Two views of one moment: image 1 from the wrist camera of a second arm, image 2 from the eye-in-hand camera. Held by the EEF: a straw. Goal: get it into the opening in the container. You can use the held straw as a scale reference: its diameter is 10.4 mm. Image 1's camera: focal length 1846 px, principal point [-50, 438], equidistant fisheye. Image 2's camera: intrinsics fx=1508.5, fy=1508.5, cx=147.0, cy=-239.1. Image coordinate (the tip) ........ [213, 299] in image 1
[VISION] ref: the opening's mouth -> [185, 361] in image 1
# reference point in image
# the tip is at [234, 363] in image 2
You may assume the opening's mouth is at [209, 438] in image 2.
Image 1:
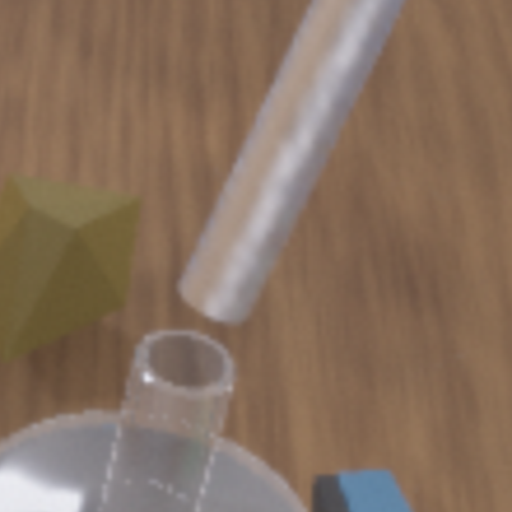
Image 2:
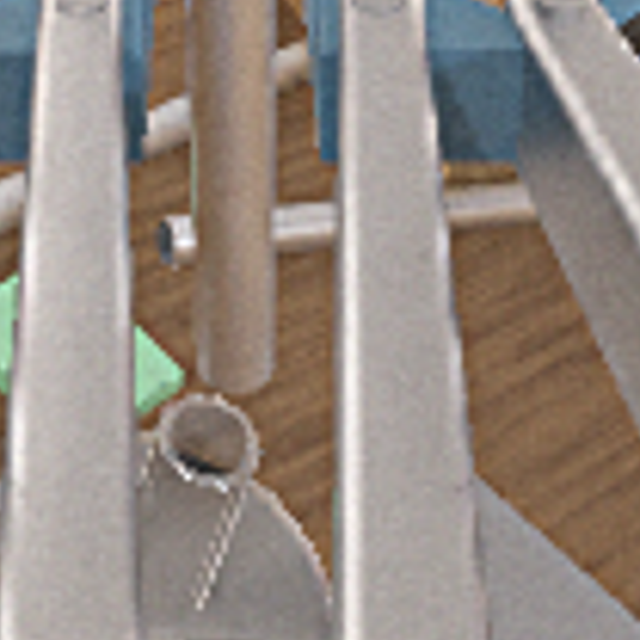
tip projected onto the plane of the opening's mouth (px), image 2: [212, 425]
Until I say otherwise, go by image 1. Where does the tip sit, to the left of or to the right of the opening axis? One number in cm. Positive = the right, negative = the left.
0.17
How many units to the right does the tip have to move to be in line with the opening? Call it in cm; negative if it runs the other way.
-0.17
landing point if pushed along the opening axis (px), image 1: [196, 369]
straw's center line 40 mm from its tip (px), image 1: [337, 43]
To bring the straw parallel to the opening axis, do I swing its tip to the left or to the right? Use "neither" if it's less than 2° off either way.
right
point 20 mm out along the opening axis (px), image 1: [213, 247]
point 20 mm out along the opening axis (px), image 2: [246, 337]
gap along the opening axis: 1.26 cm
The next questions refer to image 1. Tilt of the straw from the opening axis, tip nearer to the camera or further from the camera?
nearer
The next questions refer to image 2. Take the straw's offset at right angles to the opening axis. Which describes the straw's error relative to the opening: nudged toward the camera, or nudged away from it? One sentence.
It's nudged away from the camera.
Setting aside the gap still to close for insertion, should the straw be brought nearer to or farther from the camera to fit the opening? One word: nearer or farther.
nearer
